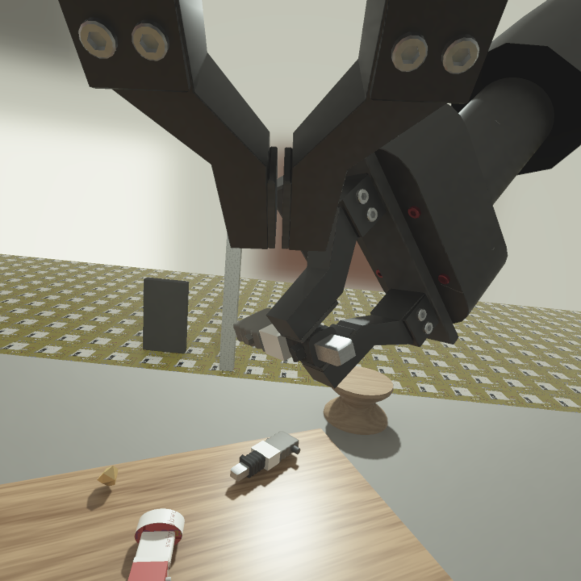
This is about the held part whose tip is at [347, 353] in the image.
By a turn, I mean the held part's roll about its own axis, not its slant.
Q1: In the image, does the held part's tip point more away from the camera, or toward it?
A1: toward
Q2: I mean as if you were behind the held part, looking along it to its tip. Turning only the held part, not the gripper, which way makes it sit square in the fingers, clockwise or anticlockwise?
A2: clockwise
